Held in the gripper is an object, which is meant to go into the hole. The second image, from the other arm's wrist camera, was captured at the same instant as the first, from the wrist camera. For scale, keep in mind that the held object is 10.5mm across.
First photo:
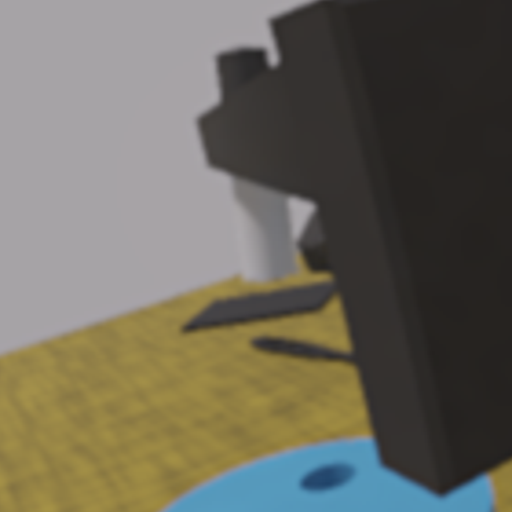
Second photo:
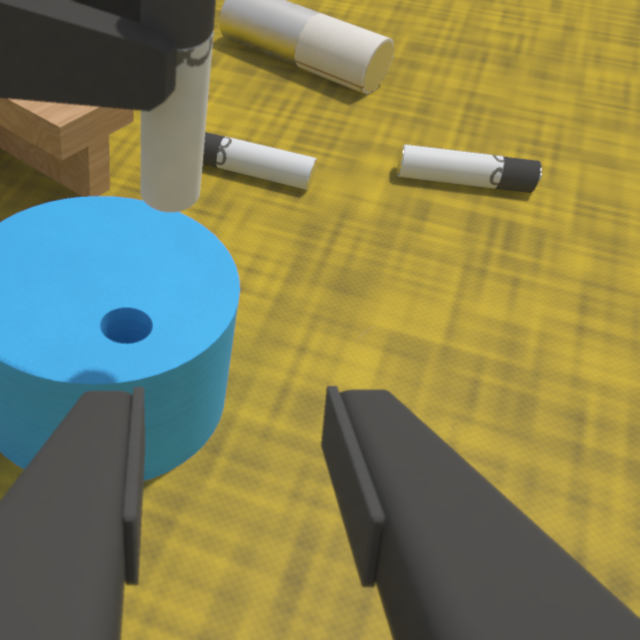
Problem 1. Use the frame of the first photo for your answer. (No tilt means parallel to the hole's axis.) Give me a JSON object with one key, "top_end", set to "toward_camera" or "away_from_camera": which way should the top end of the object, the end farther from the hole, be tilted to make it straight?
{"top_end": "toward_camera"}
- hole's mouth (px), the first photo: (327, 477)
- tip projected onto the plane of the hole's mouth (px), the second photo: (162, 348)
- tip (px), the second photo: (170, 192)
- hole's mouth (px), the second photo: (126, 325)
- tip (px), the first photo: (271, 277)
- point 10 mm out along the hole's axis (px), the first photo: (315, 431)
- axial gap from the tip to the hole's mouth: 0.0389 m

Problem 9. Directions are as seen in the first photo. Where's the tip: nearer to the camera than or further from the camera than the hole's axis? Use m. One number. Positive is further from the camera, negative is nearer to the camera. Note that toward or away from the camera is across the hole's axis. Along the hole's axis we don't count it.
0.0104
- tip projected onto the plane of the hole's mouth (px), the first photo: (318, 457)
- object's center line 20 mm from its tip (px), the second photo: (174, 97)
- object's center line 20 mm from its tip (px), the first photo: (257, 174)
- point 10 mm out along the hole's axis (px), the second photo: (126, 290)
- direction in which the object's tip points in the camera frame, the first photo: [0.13, 0.99, -0.01]
